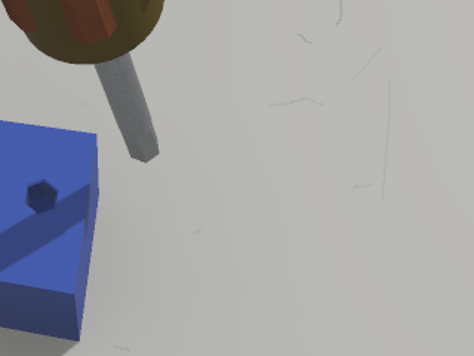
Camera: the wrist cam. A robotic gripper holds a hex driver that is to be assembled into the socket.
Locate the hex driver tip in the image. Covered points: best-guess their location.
[144, 148]

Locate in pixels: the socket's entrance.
[40, 196]

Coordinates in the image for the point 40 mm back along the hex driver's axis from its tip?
[100, 28]

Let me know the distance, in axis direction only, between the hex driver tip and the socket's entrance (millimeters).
6.0 mm

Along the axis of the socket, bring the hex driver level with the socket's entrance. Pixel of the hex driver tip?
[143, 163]

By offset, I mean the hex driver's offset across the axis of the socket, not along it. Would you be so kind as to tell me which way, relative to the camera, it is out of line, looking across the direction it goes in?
Away from the camera

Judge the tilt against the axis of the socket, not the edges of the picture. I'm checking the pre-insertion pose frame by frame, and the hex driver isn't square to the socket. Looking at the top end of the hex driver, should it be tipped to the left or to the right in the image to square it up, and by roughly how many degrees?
To the right, about 10°

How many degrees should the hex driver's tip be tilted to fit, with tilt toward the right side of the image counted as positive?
-10°

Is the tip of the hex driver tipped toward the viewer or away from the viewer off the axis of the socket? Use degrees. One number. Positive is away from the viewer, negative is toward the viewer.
-1

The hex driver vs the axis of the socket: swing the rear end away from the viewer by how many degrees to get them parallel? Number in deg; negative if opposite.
-1

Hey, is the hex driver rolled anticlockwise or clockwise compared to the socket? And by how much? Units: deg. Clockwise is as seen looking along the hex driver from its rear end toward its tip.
anticlockwise, 12 deg

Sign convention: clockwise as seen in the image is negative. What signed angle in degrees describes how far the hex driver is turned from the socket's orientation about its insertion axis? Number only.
12
